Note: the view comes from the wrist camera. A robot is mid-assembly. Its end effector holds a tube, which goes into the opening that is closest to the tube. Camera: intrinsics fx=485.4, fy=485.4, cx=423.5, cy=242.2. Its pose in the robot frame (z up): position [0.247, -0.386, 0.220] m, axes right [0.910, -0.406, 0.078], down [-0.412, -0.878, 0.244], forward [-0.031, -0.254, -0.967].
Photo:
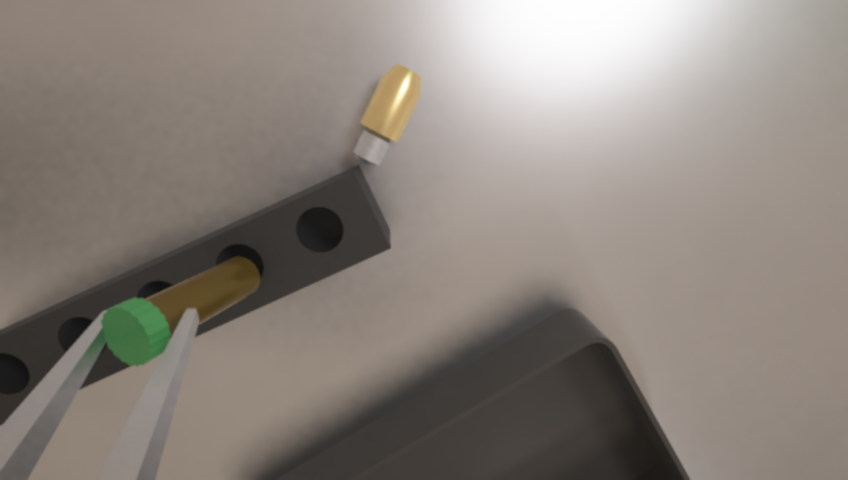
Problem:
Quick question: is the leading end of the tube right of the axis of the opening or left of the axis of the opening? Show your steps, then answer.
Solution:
Tip at [245, 274], opening at [239, 266]
Gap along the axis ≈ 4.3 mm
Pushed straight in, it lands at [248, 271]
Its miss has a component of 7.7 px right
Scale that way ≈ 2.63 px/mm
Offset = 7.7 / 2.63 = 2.9 mm
Final answer: Right
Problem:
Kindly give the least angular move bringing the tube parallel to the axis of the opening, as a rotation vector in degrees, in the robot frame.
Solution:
[6, 24, 0]
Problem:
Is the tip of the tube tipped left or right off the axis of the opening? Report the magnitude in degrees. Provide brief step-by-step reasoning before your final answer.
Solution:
Tip at [245, 274]
50 mm back along its center line: [129, 335]
If it were straight, that would be at [195, 329]
The difference has a component of 74.7 px left
At about 3.63 px/mm, that's 74.7 / 3.63 = 20.6 mm
Its back end leans asin(20.6 / 50) = 24° that way, so its tip points right
Final answer: 24° right
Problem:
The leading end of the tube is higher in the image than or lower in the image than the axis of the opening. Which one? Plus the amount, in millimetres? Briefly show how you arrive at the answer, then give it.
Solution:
Tip at [245, 274], opening at [239, 266]
Gap along the axis ≈ 4.3 mm
Pushed straight in, it lands at [248, 271]
Its miss has a component of 4.8 px down in the image
Scale that way ≈ 2.47 px/mm
Offset = 4.8 / 2.47 = 1.9 mm
Final answer: 1.9 mm lower
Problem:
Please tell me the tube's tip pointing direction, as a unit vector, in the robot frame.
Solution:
[0.40, -0.11, -0.91]
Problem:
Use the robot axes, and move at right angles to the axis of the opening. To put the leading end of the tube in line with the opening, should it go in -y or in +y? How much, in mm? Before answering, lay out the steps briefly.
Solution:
Move right ≈ -2.9 mm, along [0.91, -0.41, 0.00]
Move down in the image ≈ -1.9 mm, along [-0.41, -0.91, 0.00]
y: -2.9 × -0.41 + -1.9 × -0.91 = 2.9 mm
Final answer: 2.9 mm +y
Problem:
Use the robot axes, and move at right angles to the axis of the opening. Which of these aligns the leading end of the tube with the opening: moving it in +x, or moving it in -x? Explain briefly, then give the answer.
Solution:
Move right ≈ -2.9 mm, along [0.91, -0.41, 0.00]
Move down in the image ≈ -1.9 mm, along [-0.41, -0.91, 0.00]
x: -2.9 × 0.91 + -1.9 × -0.41 = -1.9 mm
Final answer: -x
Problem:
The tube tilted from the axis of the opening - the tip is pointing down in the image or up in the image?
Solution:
Up
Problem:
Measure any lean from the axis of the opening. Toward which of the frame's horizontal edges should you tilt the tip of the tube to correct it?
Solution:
Toward the bottom edge
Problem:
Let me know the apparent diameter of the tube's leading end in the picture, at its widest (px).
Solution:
36
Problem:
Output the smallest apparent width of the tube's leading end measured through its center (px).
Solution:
26
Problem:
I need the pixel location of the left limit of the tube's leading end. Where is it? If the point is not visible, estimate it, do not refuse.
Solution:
[230, 272]
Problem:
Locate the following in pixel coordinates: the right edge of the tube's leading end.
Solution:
[259, 276]
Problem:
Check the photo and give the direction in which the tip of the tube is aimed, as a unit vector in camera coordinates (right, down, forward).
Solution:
[0.34, -0.29, 0.89]
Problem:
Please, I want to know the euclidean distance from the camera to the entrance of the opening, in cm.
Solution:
20.2 cm
